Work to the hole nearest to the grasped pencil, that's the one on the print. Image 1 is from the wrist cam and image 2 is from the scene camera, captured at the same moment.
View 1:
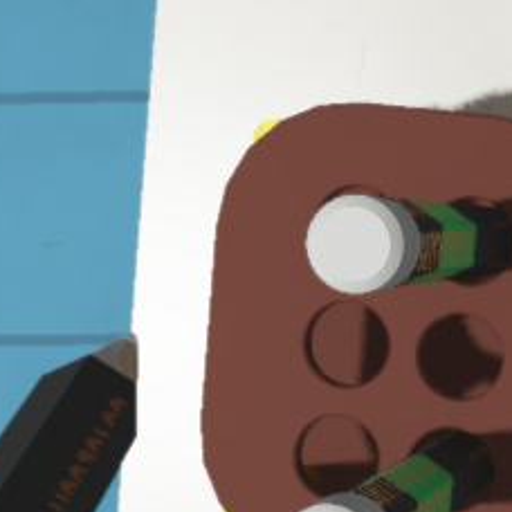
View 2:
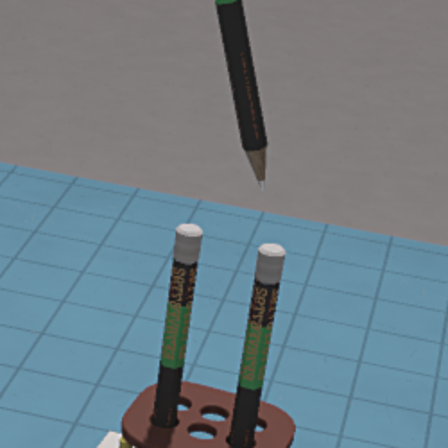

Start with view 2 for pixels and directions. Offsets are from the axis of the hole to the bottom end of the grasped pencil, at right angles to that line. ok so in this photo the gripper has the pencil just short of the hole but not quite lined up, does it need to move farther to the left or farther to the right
farther to the left
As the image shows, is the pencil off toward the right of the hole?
Yes
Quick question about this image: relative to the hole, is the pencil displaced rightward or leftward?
It's displaced rightward.
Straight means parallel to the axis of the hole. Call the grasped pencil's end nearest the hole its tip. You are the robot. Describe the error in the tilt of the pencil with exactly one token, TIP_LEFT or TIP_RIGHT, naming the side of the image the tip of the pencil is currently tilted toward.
TIP_RIGHT
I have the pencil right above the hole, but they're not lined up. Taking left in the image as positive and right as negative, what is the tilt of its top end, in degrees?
18°
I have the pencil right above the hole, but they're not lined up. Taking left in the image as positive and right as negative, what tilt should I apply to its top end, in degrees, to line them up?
-18°
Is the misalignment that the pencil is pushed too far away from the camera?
Yes
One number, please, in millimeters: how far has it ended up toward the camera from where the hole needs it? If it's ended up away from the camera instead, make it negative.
-0.7 mm
